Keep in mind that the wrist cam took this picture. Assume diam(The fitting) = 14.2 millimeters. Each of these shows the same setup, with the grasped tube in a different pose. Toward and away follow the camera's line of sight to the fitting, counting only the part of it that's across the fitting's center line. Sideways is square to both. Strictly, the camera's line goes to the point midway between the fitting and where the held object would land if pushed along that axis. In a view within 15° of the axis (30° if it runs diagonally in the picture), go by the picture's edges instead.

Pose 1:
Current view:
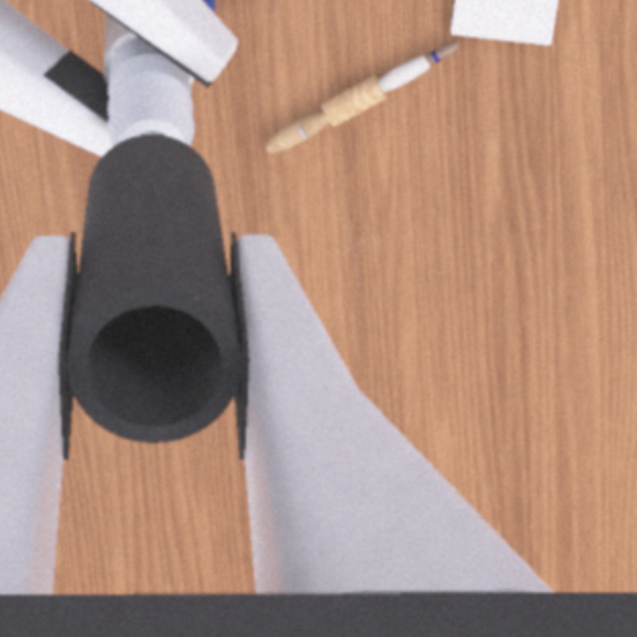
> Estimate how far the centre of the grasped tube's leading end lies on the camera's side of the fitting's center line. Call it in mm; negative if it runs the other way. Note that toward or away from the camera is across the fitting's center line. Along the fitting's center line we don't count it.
3

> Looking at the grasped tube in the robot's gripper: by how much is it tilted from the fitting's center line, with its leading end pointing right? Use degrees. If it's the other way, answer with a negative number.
0.2
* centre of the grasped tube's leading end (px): (151, 193)
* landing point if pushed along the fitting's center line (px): (150, 133)
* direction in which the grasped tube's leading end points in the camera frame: [-0.01, -0.32, 0.95]

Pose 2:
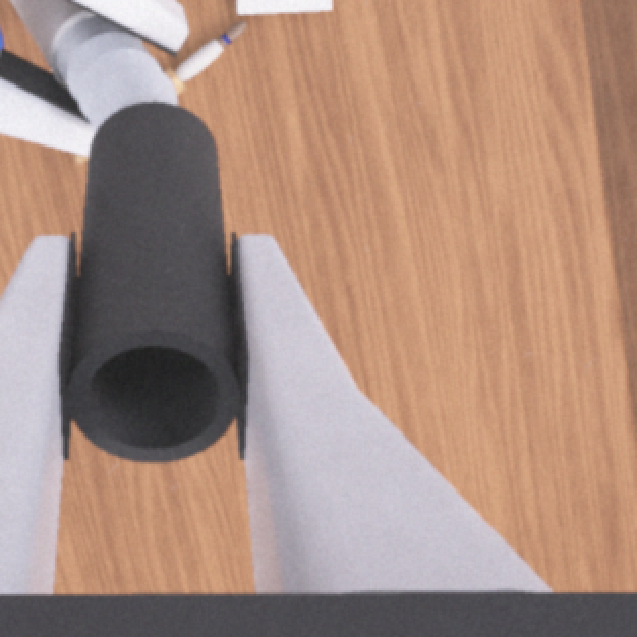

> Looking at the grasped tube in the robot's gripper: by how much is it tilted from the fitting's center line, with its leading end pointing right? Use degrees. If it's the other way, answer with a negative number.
15.6
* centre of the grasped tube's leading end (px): (153, 157)
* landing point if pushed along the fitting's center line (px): (136, 131)
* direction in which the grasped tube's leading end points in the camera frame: [0.00, -0.50, 0.87]

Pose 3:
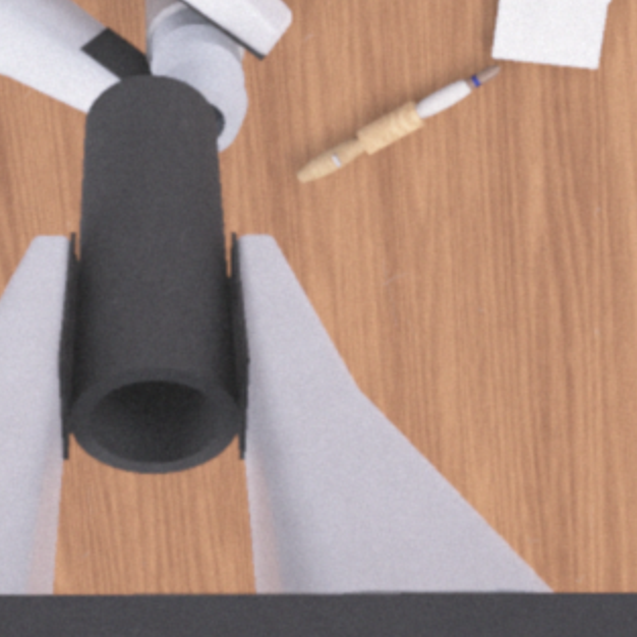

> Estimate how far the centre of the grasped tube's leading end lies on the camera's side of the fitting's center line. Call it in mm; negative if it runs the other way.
1

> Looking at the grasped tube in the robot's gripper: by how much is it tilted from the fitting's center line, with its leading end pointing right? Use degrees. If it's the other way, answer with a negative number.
-0.1
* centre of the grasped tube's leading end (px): (150, 126)
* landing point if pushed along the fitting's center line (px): (150, 120)
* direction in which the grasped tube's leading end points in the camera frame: [-0.01, -0.64, 0.77]

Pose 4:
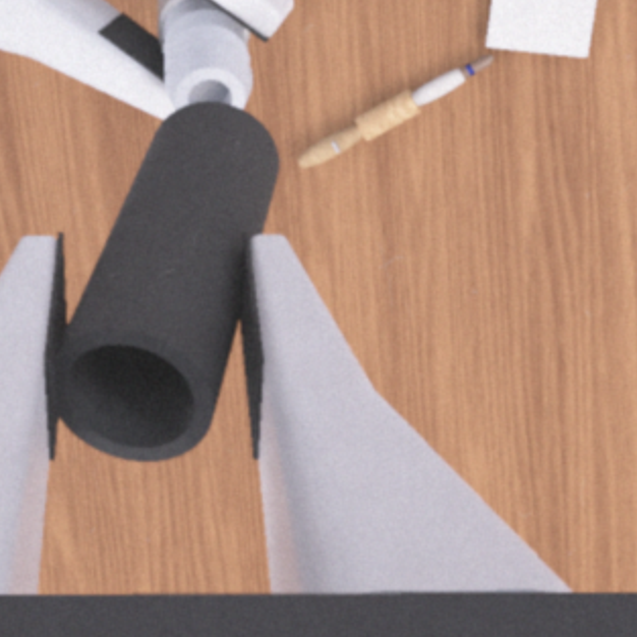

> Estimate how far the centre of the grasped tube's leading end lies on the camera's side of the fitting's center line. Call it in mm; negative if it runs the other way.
0

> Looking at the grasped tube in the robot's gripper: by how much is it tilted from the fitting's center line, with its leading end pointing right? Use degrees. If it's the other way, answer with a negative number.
12.8
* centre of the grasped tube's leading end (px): (215, 158)
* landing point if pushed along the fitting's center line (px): (210, 99)
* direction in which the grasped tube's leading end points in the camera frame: [0.22, -0.49, 0.84]

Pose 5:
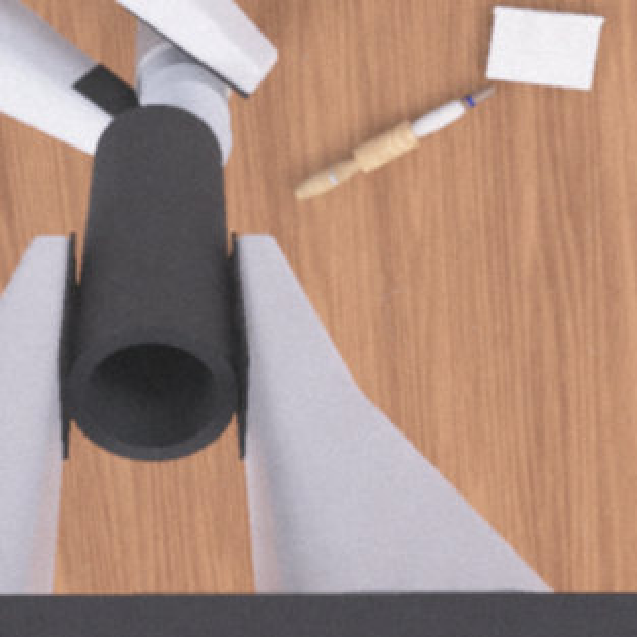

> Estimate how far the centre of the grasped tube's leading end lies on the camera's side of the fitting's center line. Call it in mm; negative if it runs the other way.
3

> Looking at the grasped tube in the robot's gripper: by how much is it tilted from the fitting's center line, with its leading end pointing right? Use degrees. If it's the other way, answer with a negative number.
0.6
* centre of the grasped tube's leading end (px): (158, 160)
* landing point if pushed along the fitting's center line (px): (158, 146)
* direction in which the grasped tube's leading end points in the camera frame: [0.01, -0.48, 0.88]

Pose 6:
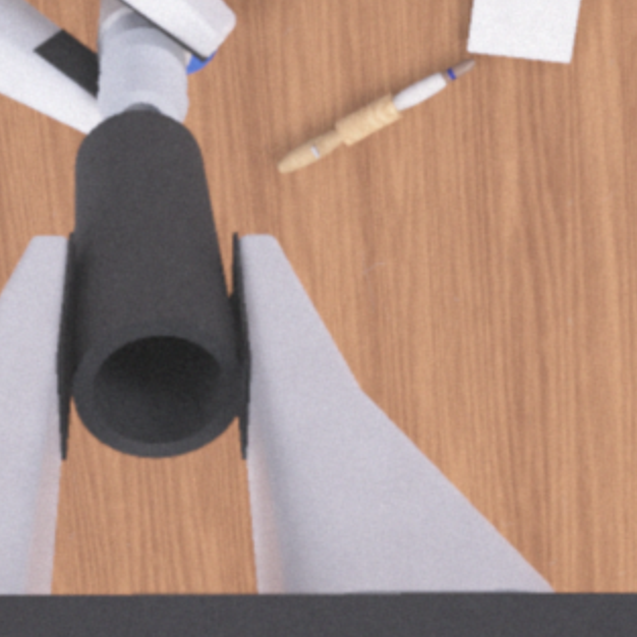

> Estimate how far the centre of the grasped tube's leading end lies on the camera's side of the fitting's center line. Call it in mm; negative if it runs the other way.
-2

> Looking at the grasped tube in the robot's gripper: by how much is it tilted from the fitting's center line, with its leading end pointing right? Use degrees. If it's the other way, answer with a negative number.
-3.2
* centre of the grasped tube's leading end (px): (139, 167)
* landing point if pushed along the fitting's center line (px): (140, 132)
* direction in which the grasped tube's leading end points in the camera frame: [-0.06, -0.45, 0.89]

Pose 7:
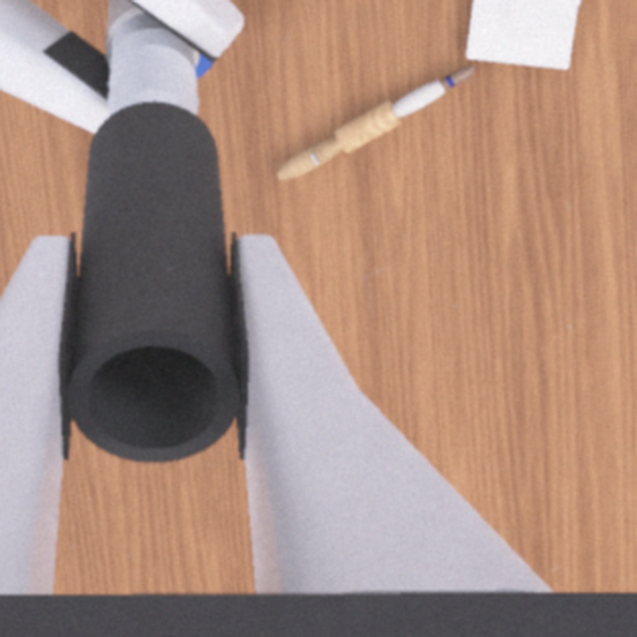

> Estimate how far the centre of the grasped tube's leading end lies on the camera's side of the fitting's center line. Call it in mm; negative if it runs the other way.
0

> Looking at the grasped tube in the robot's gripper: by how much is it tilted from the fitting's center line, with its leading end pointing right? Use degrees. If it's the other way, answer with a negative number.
0.0
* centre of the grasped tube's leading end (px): (153, 157)
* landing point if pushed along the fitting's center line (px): (153, 121)
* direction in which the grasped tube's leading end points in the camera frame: [0.00, -0.50, 0.87]
